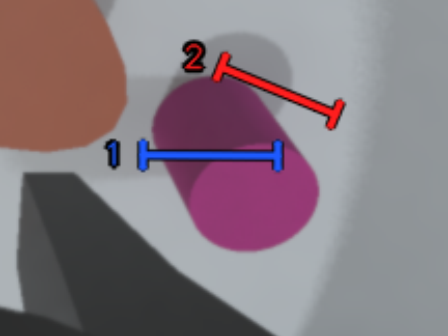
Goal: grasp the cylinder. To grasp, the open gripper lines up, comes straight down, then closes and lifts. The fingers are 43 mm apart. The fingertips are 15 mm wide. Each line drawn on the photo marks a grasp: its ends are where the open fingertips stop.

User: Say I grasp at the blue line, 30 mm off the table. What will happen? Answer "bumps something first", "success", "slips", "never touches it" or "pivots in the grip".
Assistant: bumps something first
